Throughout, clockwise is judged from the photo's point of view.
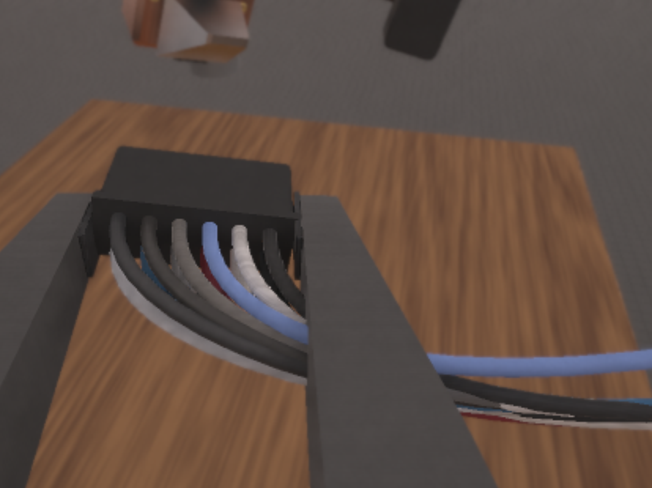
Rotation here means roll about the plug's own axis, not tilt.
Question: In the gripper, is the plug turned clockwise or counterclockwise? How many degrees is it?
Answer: Clockwise, 7°

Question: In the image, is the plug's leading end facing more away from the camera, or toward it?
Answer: Away
